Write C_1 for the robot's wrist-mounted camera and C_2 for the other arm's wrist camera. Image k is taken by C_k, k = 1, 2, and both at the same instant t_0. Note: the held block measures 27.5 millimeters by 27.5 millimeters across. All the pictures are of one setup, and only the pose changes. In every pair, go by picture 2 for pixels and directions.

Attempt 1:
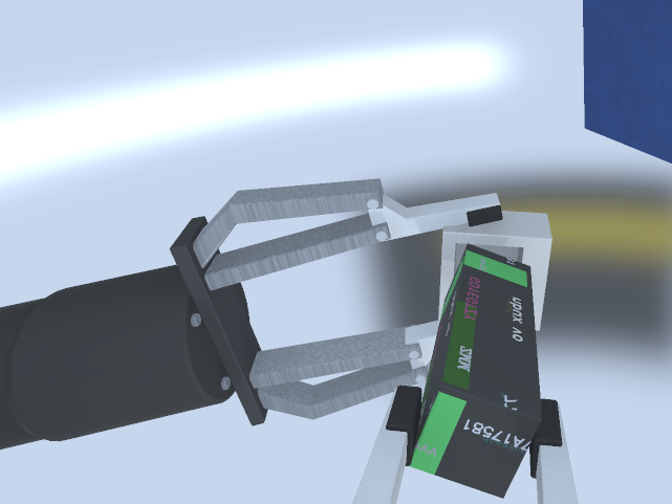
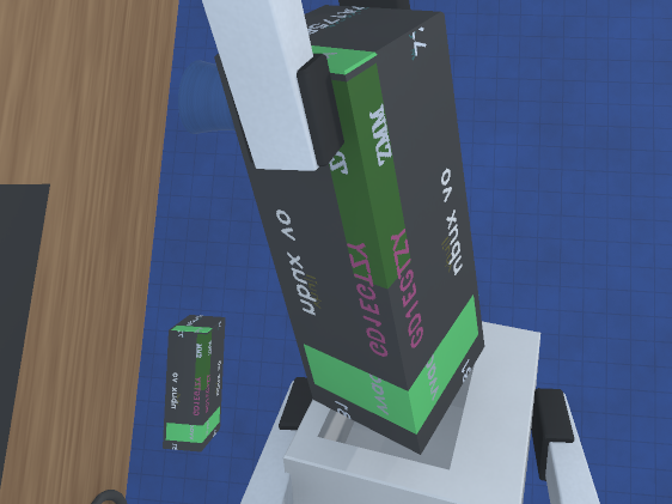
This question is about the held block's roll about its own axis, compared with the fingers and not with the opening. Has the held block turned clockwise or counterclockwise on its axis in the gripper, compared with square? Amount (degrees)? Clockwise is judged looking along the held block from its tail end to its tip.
Clockwise, 16.4°
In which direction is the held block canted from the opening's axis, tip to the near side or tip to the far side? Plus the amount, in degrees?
Far side, 0.5°
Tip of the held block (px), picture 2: (401, 373)

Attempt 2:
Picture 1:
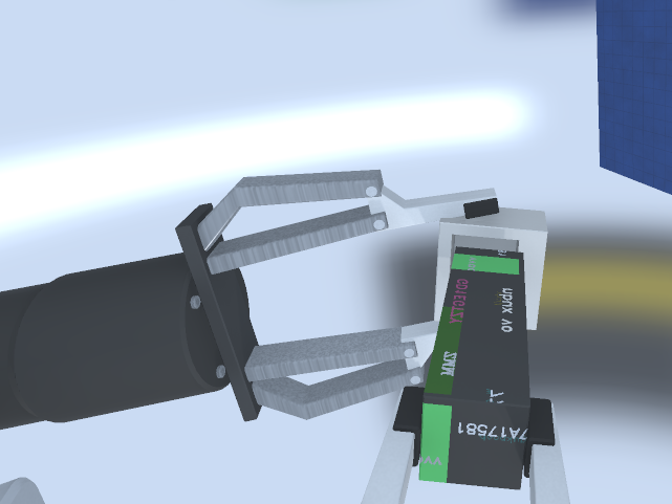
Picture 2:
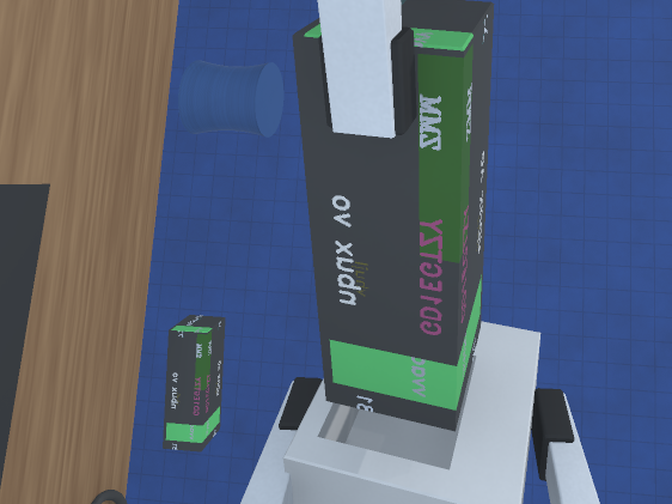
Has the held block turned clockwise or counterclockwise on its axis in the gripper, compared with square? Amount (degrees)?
0.0°
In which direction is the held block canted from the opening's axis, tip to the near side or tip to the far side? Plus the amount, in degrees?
0.0°
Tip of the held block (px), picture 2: (409, 362)

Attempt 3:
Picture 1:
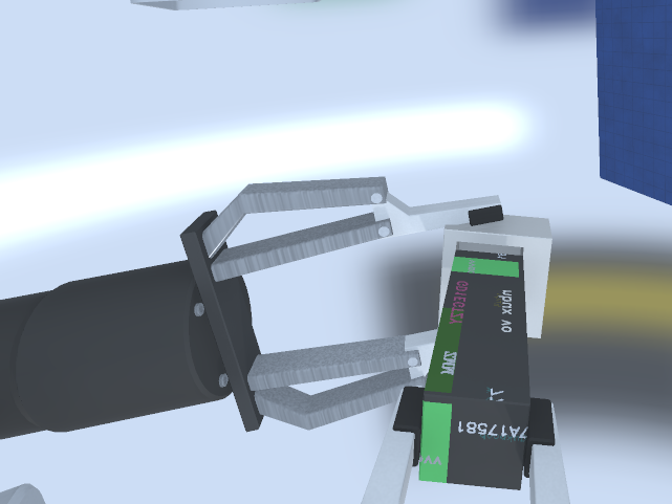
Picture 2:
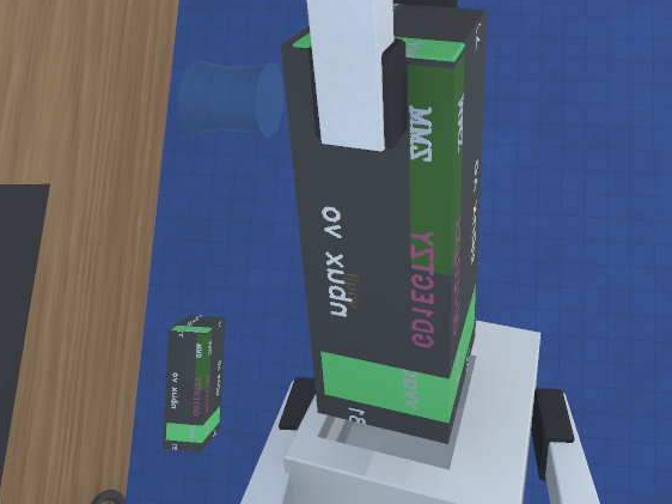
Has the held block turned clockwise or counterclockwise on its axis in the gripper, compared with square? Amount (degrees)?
0.0°
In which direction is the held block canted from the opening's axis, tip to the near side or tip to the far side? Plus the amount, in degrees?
0.0°
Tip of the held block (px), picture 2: (402, 372)

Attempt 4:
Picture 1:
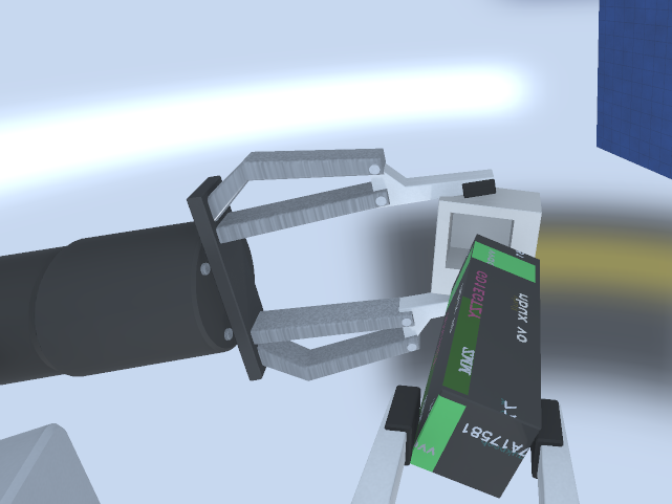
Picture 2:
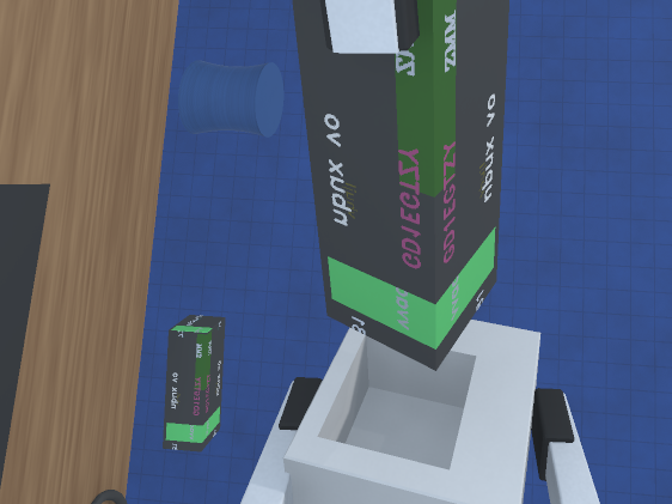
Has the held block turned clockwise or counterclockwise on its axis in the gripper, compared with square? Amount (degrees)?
Clockwise, 18.1°
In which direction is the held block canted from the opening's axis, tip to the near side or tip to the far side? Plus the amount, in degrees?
Far side, 2.2°
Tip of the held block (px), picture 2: (414, 299)

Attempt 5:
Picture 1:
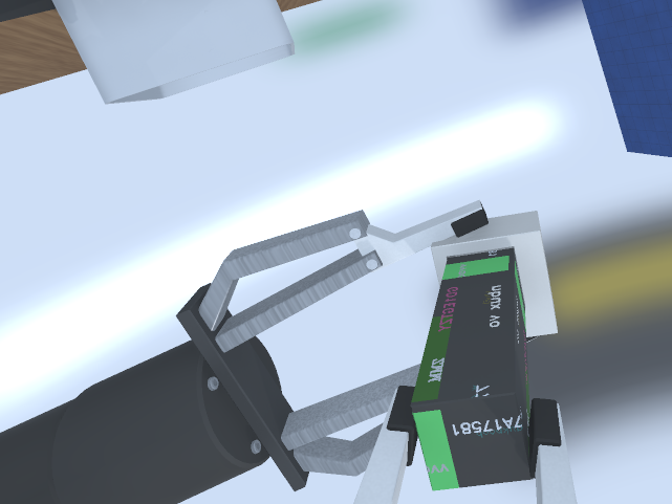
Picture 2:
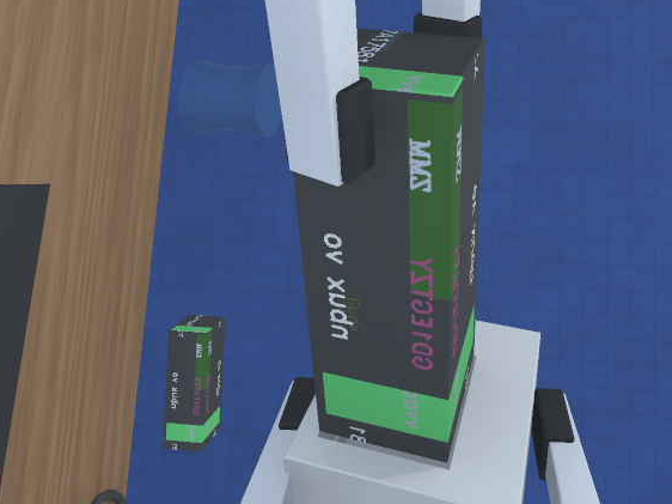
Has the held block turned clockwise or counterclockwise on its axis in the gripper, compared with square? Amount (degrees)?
Counterclockwise, 15.0°
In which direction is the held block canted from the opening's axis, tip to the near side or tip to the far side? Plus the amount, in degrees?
0.0°
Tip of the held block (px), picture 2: (402, 390)

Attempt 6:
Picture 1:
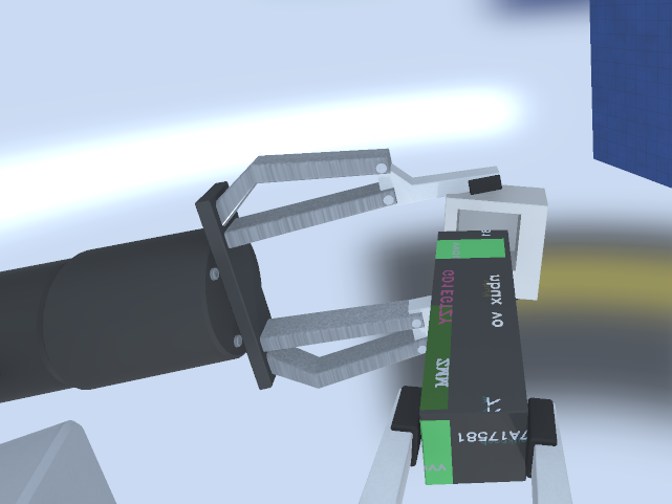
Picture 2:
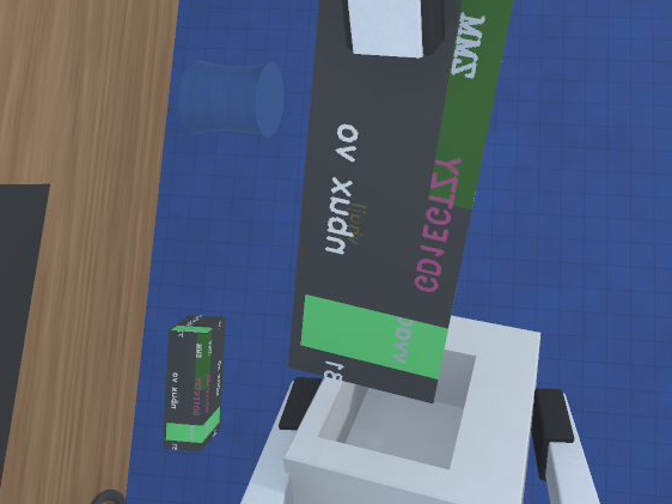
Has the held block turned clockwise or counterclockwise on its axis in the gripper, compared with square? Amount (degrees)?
Counterclockwise, 4.4°
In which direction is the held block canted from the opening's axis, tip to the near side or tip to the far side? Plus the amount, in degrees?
Near side, 1.2°
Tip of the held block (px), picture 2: (378, 332)
